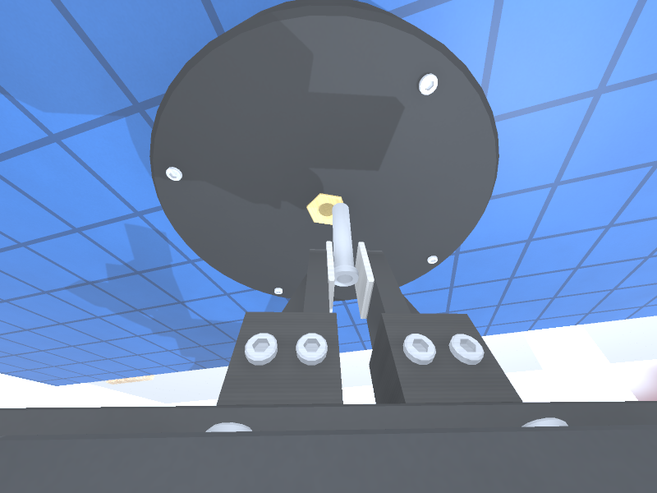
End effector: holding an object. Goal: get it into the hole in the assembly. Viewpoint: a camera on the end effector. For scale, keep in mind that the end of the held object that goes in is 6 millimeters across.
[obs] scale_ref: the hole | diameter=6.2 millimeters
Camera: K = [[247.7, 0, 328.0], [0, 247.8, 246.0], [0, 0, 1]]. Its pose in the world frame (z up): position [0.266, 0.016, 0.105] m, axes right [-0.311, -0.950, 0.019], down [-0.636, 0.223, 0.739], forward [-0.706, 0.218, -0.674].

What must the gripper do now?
Move the object 5.0 mm left and 1.6 mm away from the camera. Then push it straight in.
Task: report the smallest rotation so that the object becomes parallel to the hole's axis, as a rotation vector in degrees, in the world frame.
[1, 2, 0]
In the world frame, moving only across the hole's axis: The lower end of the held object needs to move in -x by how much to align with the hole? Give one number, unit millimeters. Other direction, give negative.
0.3
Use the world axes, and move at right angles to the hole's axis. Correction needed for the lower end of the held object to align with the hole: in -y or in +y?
+y
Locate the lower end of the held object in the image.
(340, 209)
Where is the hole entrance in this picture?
(327, 211)
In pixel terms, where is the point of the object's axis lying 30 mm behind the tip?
(344, 278)
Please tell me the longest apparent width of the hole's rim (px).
17 px
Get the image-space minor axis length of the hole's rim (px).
13 px
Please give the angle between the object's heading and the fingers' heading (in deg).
16°
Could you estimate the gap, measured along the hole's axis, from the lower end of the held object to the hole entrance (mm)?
1.3 mm
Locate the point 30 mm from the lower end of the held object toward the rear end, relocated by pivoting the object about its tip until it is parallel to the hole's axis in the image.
(345, 276)
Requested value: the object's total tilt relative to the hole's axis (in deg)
2°
